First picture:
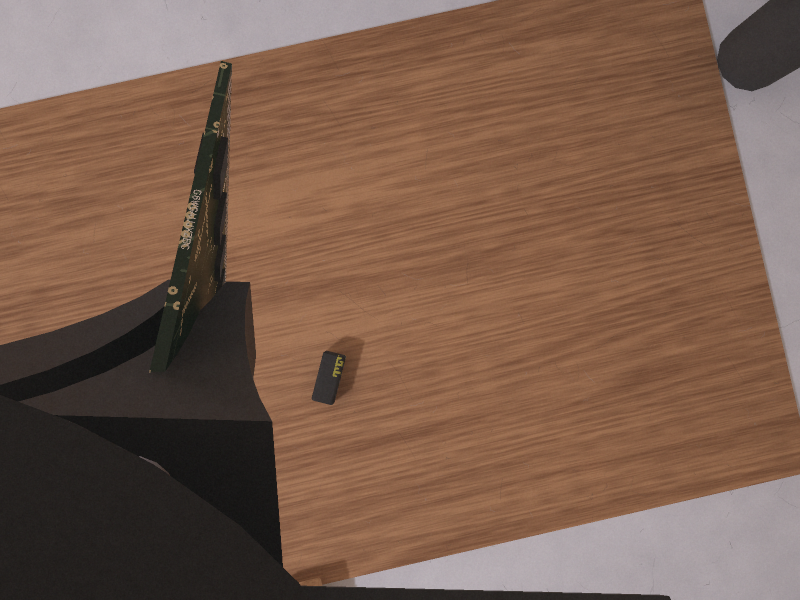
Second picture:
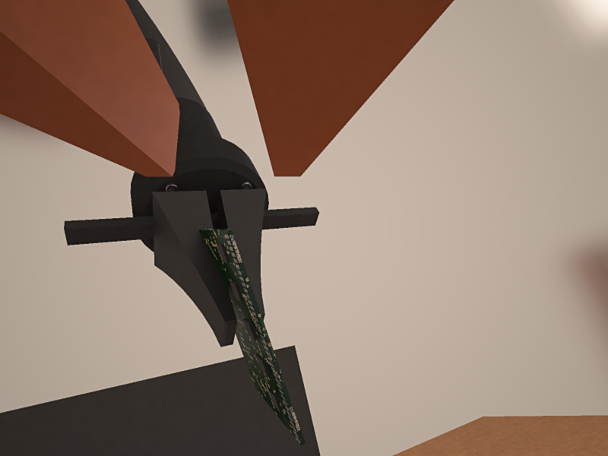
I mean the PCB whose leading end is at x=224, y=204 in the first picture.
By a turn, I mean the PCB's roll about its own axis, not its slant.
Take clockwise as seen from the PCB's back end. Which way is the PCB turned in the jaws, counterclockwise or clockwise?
Clockwise

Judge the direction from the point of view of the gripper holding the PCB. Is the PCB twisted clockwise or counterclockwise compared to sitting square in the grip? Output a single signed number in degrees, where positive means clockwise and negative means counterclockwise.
15.1

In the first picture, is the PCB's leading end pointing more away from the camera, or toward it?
Away

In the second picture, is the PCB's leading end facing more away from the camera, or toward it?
Toward

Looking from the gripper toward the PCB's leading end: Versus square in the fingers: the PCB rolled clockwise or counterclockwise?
Clockwise

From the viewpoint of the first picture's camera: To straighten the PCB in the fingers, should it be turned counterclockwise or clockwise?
Counterclockwise
